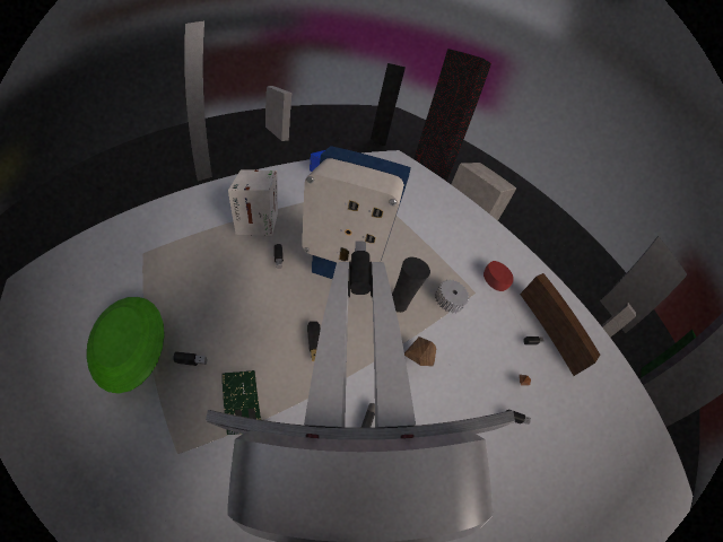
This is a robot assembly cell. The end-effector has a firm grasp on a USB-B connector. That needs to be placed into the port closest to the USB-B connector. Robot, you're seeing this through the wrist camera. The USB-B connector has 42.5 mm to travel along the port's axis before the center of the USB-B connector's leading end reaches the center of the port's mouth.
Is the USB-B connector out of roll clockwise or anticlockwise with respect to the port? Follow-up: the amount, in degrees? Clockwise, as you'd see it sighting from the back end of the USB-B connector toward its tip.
Hard to tell from this view: probably between 4° clockwise and 29° anticlockwise. A closer look or another angle would help.
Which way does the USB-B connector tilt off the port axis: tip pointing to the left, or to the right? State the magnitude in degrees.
14° left
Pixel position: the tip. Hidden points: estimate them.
(360, 245)
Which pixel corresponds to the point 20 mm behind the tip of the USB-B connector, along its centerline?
(360, 265)
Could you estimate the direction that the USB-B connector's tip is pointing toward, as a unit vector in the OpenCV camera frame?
[0.00, -0.73, 0.68]
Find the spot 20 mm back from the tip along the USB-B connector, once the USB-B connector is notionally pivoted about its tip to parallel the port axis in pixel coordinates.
(352, 264)
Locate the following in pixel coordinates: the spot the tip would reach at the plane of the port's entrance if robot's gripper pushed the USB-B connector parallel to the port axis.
(373, 213)
